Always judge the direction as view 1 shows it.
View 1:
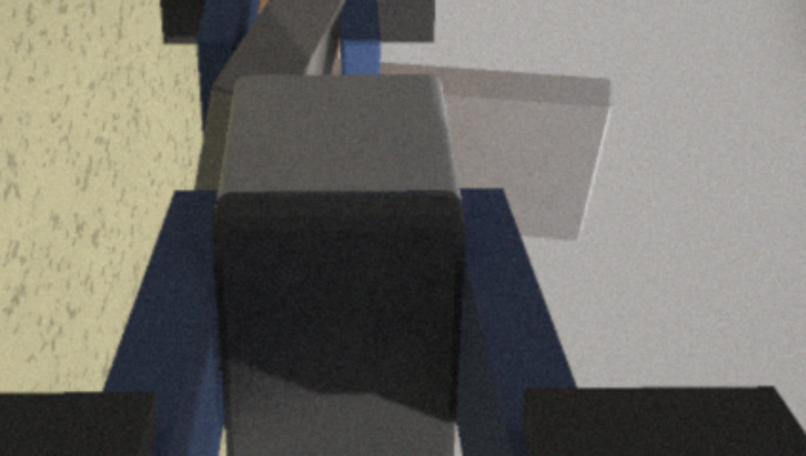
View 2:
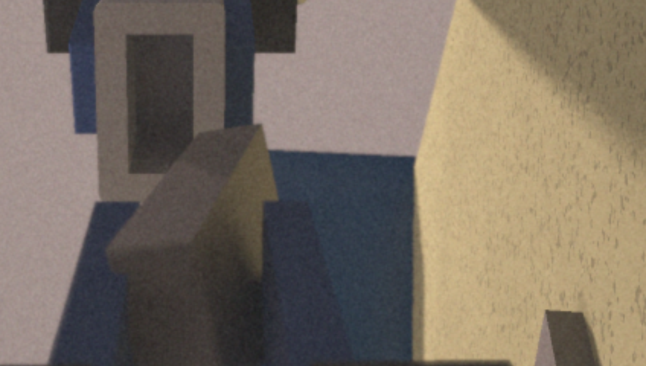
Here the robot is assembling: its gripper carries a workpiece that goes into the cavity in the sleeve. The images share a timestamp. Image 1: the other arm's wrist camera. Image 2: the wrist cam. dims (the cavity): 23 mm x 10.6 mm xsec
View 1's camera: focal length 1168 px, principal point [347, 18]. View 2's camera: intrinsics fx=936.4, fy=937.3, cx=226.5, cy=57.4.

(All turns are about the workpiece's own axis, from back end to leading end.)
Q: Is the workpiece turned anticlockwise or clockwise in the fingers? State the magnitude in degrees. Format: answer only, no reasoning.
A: 12 degrees clockwise
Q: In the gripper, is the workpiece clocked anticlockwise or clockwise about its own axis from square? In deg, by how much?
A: 12 degrees clockwise
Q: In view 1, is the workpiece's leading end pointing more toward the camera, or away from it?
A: Toward
